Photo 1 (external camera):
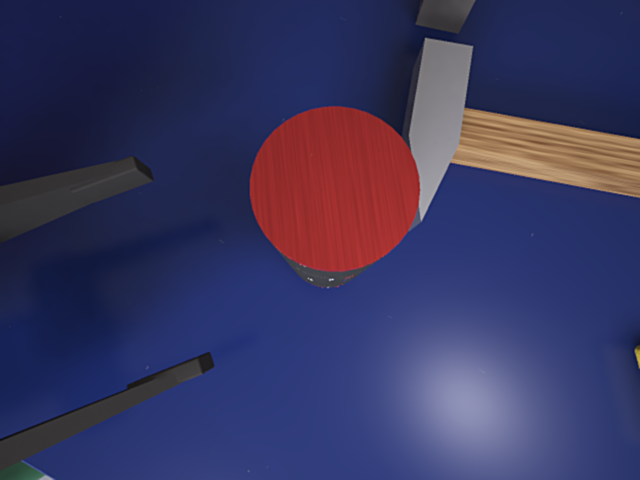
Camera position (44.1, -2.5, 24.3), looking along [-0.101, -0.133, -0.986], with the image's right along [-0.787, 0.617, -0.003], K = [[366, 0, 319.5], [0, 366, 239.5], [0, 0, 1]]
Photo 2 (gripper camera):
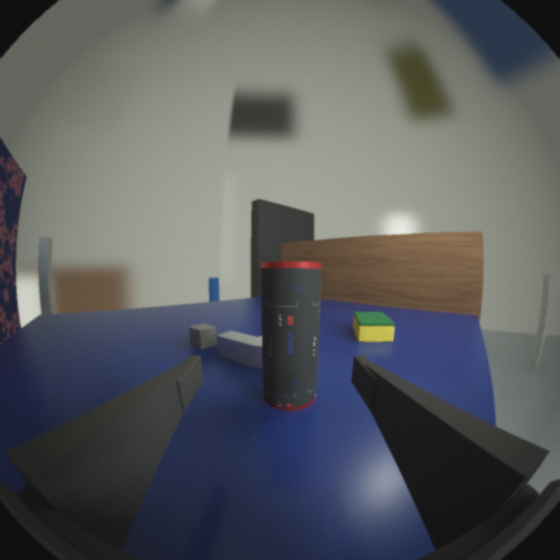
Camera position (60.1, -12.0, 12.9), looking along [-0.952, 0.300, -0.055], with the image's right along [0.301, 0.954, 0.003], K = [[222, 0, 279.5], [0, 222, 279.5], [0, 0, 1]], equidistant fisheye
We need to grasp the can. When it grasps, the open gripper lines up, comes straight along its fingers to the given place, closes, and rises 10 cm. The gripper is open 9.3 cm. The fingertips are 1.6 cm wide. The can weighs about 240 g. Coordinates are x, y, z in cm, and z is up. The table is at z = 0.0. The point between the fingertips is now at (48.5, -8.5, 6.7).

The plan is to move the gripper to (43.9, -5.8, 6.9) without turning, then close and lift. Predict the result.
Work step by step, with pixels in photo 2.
Open fingertips: (235, 340) and (346, 339)
Their height above the table: 6.9 cm
Way in: clear.
The fingers overlap it by 0.2 cm from their tips.
They meet a corner or a slope.
That's too steep for friction to hold.
Answer: It slips out as the fingers close.

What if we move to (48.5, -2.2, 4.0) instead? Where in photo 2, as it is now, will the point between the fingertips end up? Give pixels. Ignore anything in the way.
(357, 389)

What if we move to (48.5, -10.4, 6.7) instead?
(244, 376)

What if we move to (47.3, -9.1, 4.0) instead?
(263, 400)

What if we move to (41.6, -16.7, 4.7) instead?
(164, 363)
